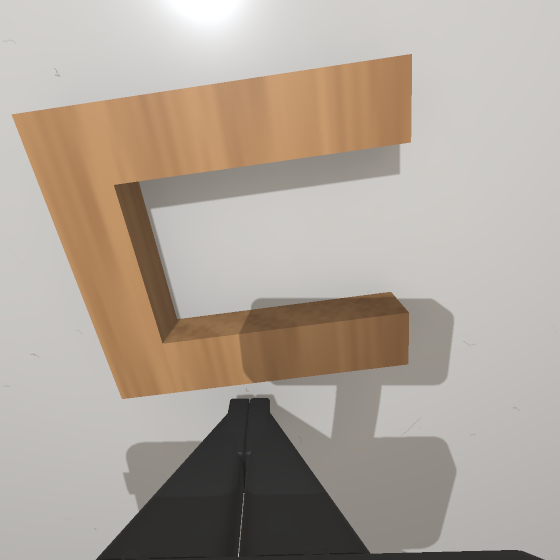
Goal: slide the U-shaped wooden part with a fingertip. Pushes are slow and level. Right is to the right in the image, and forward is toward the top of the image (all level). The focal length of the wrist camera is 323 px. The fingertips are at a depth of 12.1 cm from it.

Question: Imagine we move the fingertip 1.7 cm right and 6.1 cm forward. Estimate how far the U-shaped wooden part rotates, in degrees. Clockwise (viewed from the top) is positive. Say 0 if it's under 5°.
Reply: -20

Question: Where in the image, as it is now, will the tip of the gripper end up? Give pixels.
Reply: (300, 261)

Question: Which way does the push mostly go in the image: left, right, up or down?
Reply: up

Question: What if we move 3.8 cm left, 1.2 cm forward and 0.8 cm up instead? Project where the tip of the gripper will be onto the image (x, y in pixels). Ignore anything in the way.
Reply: (135, 406)
